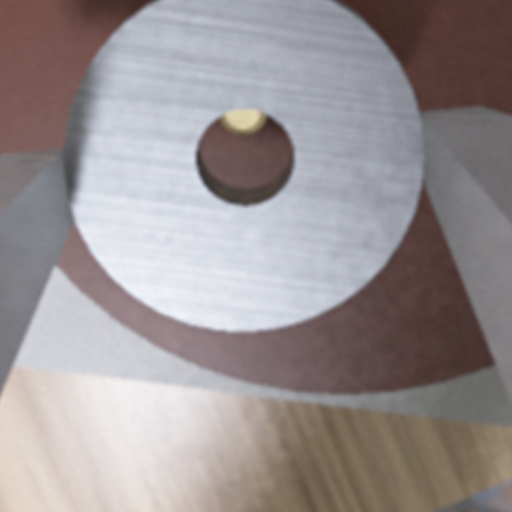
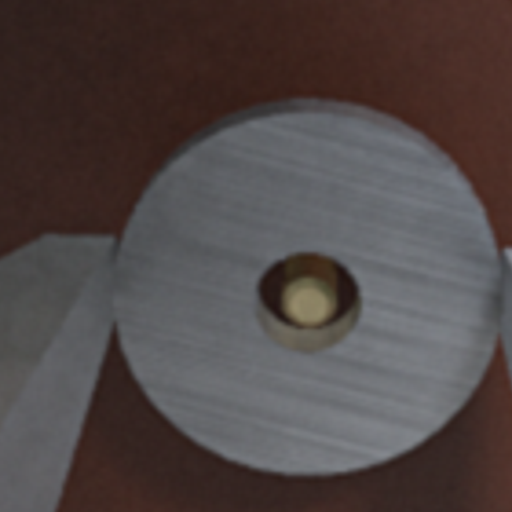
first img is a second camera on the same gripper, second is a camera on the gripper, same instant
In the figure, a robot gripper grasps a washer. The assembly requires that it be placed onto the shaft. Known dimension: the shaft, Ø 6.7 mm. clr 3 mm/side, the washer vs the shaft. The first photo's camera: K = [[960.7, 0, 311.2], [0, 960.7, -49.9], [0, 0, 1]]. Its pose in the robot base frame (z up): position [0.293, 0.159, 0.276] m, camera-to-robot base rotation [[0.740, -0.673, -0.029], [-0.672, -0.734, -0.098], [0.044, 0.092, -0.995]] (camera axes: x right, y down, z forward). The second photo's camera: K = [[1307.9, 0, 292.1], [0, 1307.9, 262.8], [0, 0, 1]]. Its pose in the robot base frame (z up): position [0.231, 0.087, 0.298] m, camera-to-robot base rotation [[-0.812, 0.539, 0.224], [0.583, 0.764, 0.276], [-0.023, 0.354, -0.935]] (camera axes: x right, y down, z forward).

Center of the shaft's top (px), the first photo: (242, 112)
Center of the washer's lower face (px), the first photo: (246, 142)
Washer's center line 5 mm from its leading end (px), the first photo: (245, 153)
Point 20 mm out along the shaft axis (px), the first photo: (237, 157)
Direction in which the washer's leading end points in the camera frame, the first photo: [-0.05, -0.10, 0.99]
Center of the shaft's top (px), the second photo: (309, 305)
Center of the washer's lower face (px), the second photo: (308, 281)
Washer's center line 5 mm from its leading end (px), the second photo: (307, 297)
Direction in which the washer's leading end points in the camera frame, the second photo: [0.02, -0.35, 0.94]
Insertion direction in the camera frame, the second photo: [0.02, -0.35, 0.93]
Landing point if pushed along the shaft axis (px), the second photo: (308, 277)
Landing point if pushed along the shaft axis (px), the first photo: (246, 139)

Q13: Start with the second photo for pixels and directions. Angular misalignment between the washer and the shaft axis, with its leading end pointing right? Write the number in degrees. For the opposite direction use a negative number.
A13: 0

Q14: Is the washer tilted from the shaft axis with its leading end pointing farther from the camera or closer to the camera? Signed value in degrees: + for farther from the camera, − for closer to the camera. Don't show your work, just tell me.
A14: 0

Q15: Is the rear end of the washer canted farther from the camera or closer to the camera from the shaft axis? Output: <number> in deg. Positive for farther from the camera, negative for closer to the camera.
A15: 0

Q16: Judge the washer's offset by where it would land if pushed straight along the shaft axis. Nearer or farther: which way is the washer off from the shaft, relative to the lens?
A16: Nearer

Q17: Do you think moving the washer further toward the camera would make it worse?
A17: Yes
